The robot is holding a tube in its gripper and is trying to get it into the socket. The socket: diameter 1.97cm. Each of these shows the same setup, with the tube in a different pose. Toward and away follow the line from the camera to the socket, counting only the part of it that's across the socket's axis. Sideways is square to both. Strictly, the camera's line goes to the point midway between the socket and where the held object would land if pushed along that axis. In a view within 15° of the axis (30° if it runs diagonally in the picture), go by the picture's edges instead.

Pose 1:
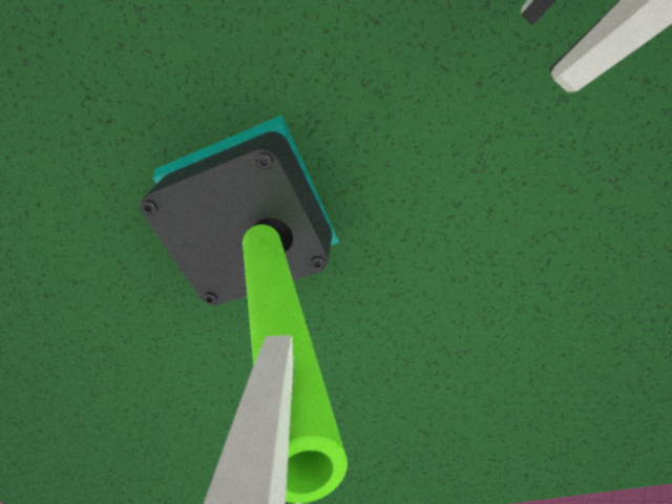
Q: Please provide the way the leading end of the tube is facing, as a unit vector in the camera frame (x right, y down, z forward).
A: [-0.20, -0.35, 0.91]

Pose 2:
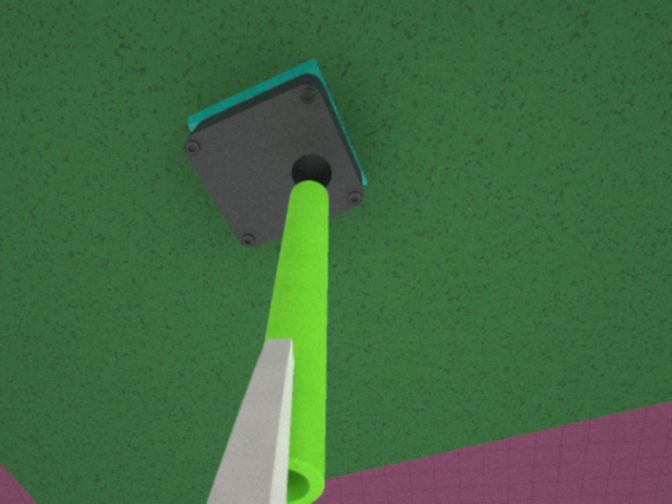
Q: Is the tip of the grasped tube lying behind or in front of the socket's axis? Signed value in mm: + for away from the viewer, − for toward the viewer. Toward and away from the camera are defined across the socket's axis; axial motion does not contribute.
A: 0.0
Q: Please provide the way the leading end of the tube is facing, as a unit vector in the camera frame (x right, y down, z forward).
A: [-0.01, -0.51, 0.86]

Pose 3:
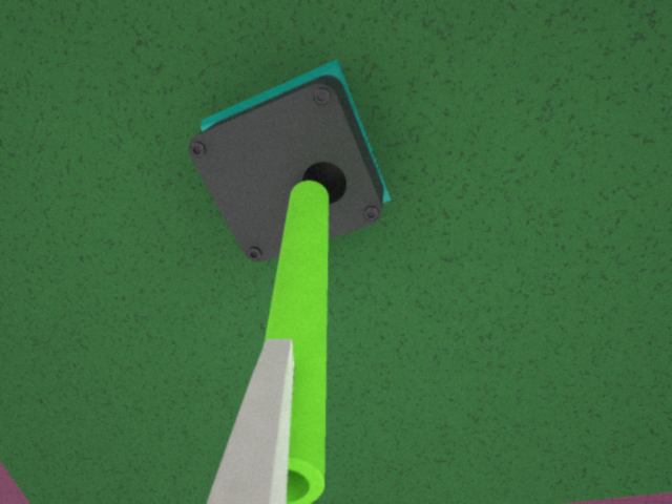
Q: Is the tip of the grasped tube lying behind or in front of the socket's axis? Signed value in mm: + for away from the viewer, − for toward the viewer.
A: 7.3
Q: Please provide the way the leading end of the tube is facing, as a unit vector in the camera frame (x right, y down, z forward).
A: [-0.01, -0.51, 0.86]

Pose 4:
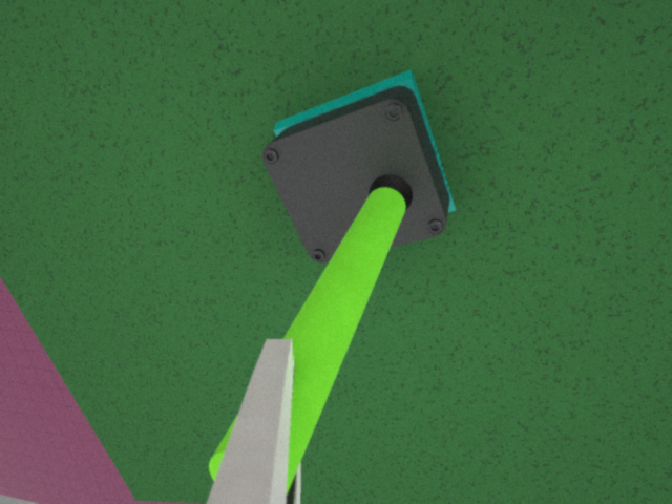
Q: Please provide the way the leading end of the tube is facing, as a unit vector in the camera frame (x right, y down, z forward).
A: [0.29, -0.48, 0.83]

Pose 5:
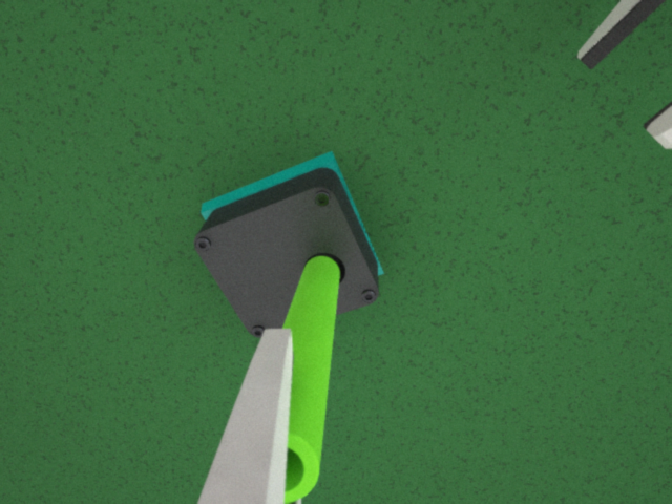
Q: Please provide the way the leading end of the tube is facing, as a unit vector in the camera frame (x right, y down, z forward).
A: [0.04, -0.24, 0.97]

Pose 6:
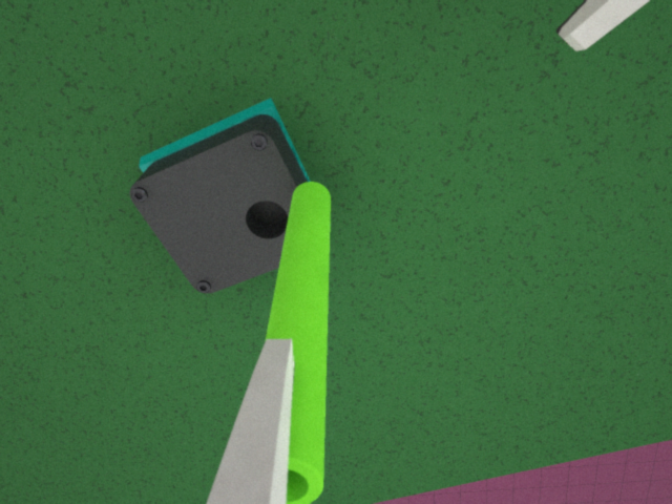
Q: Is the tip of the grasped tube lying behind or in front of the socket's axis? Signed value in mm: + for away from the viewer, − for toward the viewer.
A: -17.2
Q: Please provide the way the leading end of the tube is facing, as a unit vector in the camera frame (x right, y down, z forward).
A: [0.00, -0.51, 0.86]
